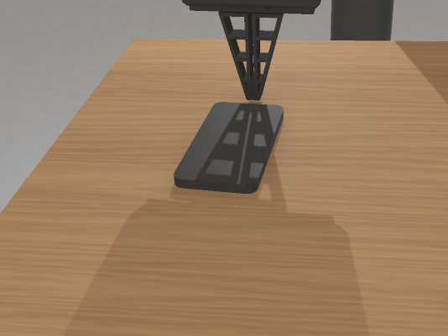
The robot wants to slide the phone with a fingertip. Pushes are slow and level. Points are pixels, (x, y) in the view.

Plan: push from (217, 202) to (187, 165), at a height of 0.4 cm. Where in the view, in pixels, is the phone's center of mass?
(233, 142)

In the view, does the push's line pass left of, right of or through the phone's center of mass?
Left of it

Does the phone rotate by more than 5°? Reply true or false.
true
